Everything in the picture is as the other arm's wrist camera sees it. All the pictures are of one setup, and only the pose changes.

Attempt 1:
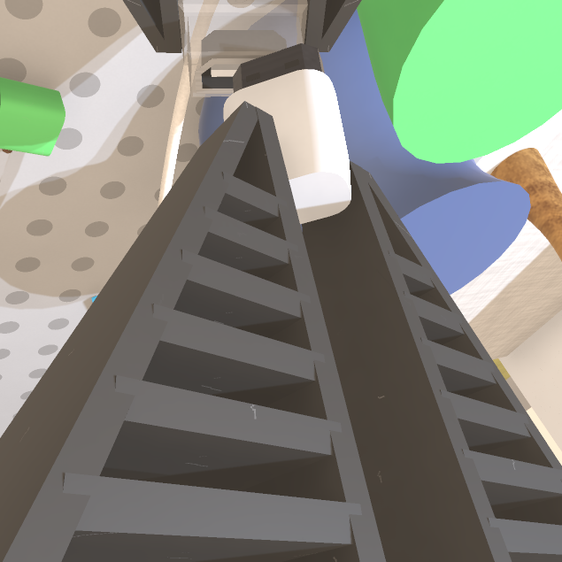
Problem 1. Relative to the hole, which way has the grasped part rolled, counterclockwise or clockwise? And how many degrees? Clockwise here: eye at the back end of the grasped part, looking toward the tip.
22° counterclockwise

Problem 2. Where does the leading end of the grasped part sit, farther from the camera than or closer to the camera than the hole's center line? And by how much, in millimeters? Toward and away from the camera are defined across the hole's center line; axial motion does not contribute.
2.9 mm closer

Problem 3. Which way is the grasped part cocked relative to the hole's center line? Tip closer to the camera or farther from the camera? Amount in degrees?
1° closer

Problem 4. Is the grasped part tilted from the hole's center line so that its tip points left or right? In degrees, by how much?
0°

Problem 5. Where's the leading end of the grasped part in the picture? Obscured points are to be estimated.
[275, 63]

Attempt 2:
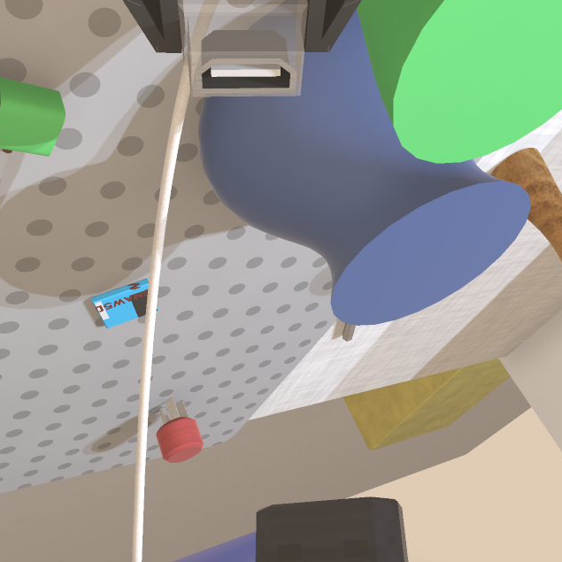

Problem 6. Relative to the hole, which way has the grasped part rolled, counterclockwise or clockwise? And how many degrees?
21° counterclockwise

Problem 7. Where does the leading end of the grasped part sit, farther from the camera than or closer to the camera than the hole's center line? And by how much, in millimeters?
0.6 mm farther

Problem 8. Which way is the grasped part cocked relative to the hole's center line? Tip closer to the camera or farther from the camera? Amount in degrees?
0°

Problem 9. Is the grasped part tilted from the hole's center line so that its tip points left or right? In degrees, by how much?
4° right

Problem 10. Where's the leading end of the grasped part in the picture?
[325, 505]

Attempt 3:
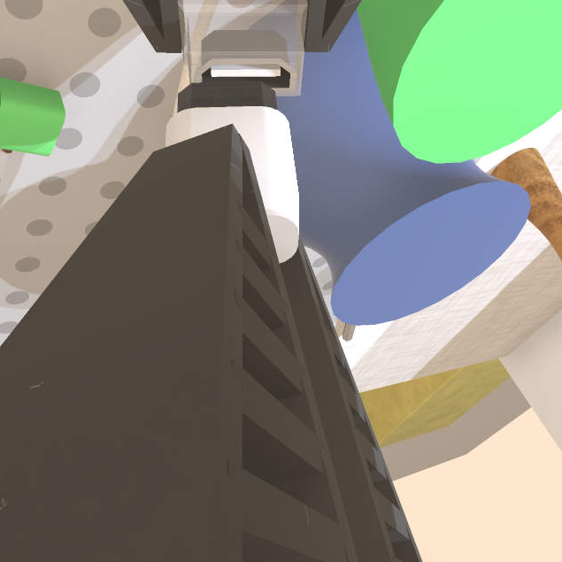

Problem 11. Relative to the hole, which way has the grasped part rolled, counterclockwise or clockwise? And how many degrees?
1° counterclockwise

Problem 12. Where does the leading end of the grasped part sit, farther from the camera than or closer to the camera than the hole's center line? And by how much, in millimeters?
4.4 mm closer

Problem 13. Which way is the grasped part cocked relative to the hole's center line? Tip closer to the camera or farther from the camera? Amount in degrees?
3° farther

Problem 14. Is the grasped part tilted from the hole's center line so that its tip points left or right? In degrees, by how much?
0°

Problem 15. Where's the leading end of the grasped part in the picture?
[227, 93]

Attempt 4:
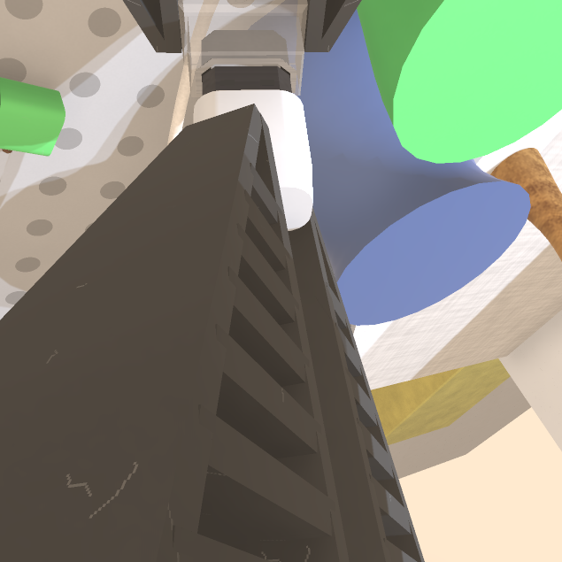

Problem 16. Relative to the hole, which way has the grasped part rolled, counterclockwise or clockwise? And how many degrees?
0°

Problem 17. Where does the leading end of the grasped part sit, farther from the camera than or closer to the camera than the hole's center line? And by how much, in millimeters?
0.0 mm

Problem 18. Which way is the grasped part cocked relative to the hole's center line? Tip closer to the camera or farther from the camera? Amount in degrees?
0°

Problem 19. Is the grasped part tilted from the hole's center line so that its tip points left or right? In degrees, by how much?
0°

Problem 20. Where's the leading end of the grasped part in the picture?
[246, 77]

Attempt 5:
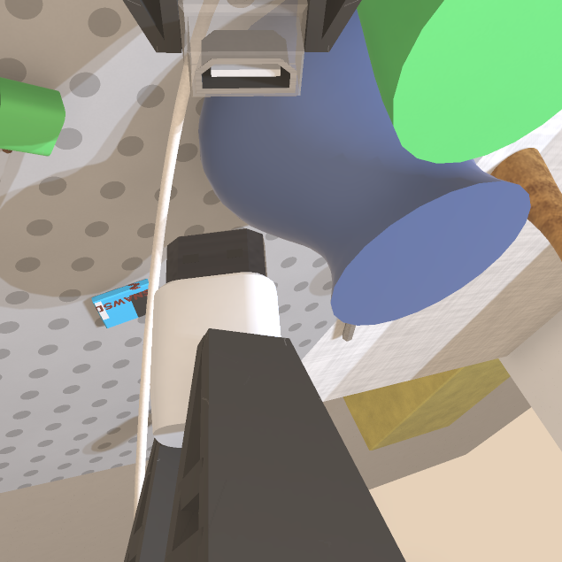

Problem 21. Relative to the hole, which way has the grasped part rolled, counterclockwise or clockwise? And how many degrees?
8° counterclockwise

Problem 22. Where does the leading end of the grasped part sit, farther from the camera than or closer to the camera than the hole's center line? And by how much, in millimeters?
8.5 mm farther

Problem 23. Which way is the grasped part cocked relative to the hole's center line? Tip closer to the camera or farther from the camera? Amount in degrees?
1° closer

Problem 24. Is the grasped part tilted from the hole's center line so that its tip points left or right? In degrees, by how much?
0°

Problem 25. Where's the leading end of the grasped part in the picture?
[215, 240]

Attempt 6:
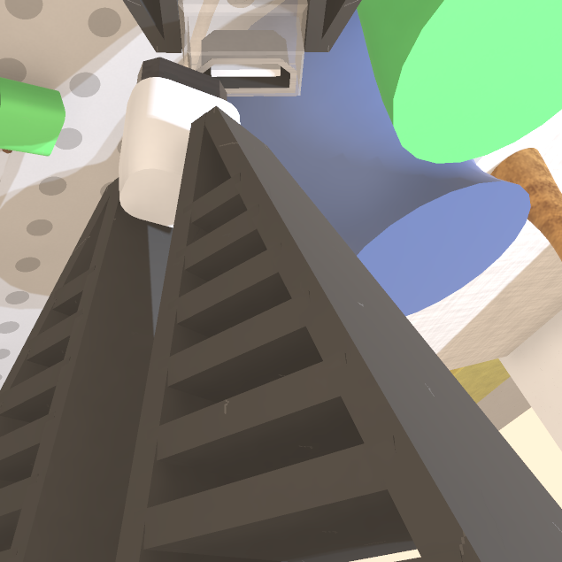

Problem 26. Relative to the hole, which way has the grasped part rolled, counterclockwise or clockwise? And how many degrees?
25° clockwise

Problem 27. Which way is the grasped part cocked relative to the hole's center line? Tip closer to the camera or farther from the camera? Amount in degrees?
4° farther

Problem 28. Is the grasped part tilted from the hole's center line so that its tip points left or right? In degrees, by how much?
0°

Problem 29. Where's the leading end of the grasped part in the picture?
[185, 78]

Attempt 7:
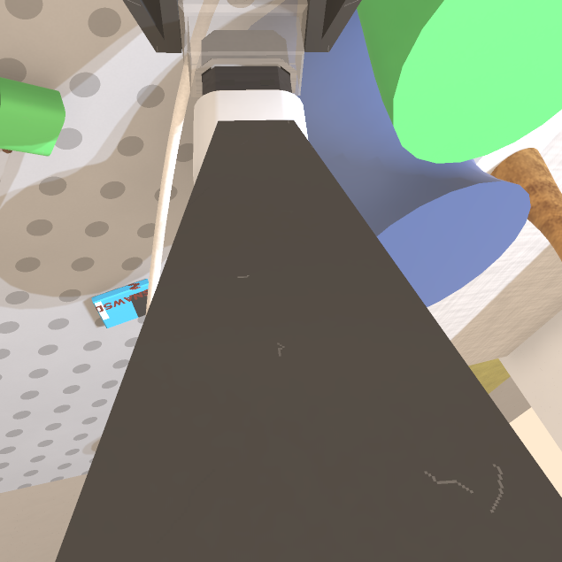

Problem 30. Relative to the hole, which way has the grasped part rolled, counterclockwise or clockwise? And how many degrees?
0°

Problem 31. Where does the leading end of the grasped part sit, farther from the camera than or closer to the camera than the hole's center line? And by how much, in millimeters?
0.0 mm

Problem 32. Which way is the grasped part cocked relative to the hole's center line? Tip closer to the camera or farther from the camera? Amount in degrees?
0°

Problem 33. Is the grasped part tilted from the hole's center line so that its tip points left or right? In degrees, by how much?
0°

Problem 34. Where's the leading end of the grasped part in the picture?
[246, 76]

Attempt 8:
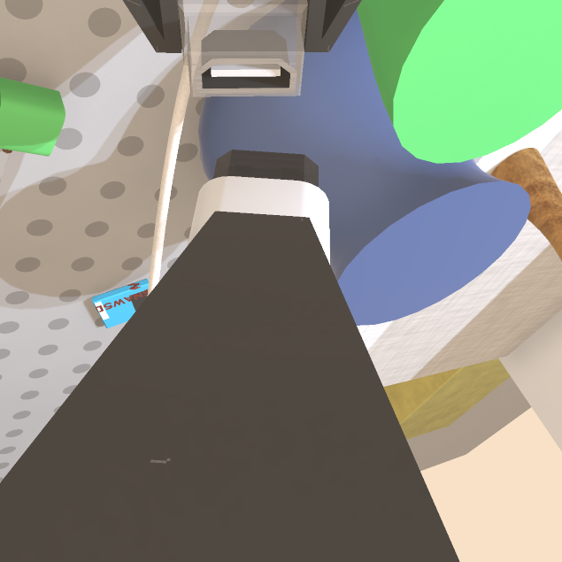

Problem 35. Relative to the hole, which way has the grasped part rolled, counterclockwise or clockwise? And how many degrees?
0°

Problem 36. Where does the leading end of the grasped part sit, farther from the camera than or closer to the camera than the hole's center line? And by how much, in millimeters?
1.4 mm closer

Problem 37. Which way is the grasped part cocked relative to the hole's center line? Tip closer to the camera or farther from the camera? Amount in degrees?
9° farther

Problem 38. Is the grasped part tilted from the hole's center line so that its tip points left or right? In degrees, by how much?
7° right

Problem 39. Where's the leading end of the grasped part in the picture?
[267, 164]
